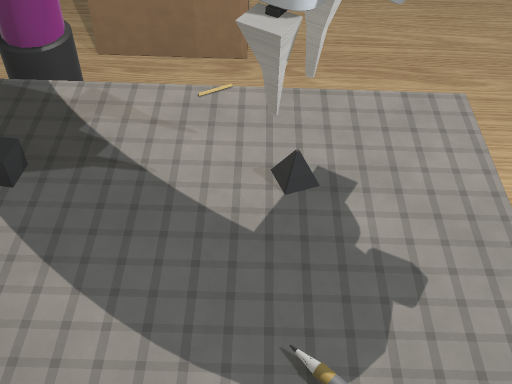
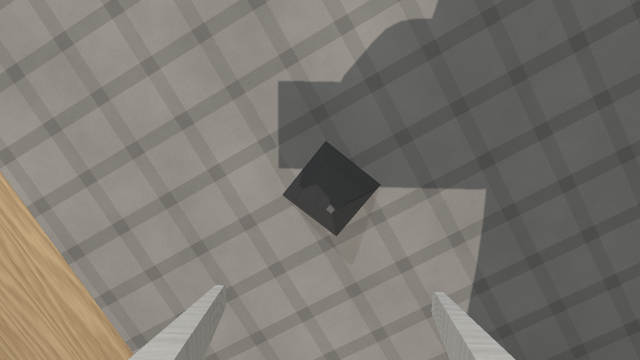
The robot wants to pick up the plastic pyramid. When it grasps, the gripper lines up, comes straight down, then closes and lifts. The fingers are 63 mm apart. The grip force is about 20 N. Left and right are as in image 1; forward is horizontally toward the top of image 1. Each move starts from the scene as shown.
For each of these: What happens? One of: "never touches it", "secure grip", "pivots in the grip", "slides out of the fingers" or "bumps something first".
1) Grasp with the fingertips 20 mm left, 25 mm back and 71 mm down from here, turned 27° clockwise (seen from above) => bumps something first
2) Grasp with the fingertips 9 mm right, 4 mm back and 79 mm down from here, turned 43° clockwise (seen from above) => secure grip
